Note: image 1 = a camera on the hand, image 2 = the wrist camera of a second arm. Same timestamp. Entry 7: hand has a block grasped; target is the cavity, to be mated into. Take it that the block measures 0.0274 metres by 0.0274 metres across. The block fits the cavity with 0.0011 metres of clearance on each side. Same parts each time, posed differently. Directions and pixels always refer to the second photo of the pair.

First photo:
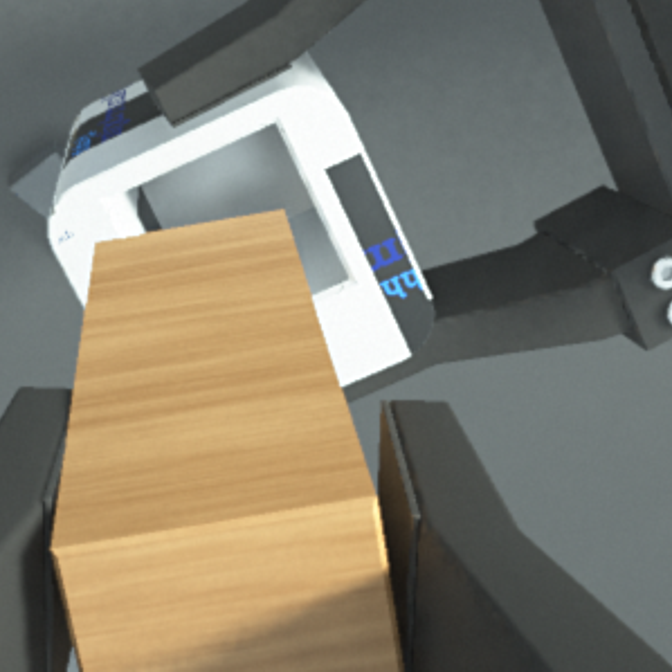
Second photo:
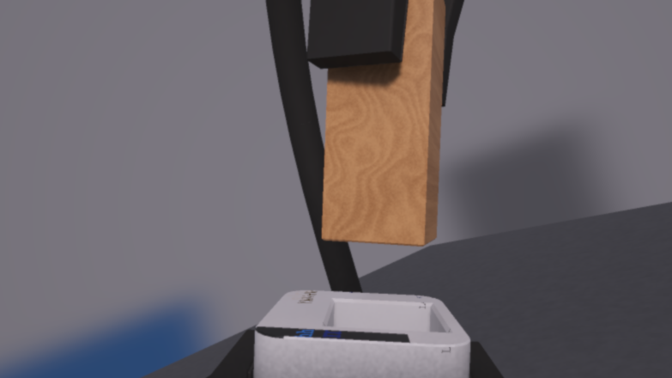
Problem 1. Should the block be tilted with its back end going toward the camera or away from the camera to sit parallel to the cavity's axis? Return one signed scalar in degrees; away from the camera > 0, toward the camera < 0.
0
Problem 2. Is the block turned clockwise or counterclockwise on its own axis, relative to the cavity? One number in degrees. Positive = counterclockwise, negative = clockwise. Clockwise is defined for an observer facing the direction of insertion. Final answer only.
-15
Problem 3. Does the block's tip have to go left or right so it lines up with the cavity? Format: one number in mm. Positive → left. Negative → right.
-1
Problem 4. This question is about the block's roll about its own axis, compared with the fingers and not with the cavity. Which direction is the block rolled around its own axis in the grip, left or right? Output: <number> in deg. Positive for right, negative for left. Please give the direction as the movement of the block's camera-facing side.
10
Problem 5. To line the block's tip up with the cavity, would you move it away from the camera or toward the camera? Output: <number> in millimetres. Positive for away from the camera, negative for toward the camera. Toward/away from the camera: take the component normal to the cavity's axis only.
-6
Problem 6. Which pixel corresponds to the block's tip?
[382, 239]
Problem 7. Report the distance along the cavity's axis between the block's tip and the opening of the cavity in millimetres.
20 mm

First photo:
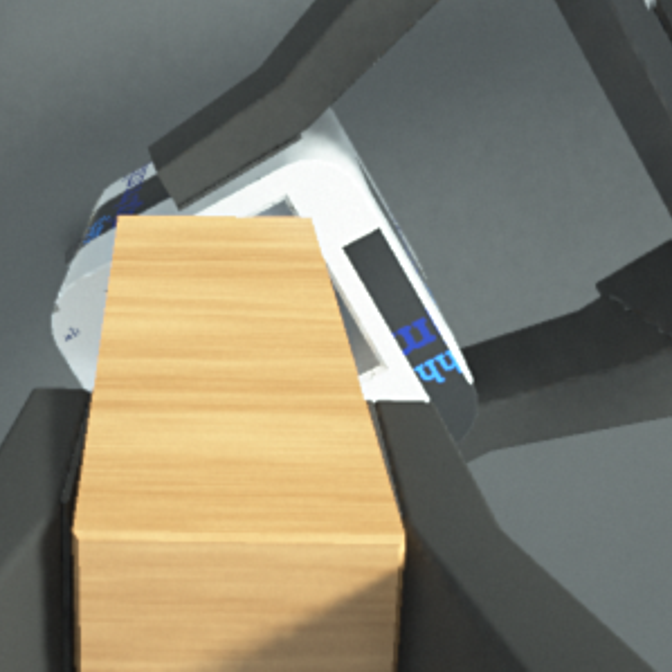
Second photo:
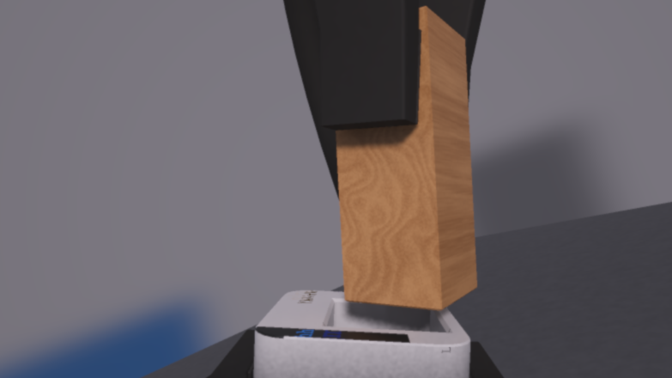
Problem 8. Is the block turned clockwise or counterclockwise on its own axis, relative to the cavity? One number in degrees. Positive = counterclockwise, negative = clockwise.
-31
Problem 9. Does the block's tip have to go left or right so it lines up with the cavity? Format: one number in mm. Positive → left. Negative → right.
8
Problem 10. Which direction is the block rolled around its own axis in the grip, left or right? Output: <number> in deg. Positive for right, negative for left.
0
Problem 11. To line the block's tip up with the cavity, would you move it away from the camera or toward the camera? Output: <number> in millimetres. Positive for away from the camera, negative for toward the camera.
-2
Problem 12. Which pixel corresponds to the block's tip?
[413, 295]
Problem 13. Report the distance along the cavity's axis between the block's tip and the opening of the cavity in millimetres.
5 mm
